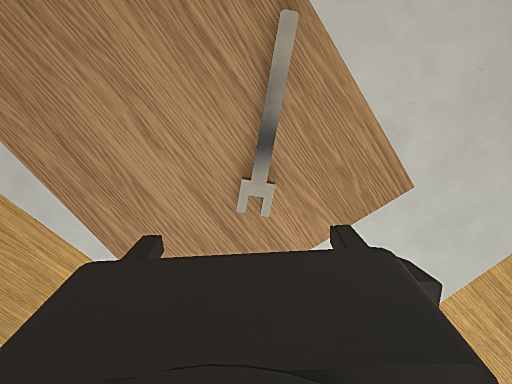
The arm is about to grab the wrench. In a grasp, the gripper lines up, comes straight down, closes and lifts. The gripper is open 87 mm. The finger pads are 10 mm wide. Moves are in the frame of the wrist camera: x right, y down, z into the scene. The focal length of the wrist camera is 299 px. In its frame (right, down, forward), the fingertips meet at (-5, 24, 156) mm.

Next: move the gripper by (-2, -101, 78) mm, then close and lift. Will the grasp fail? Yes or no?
No
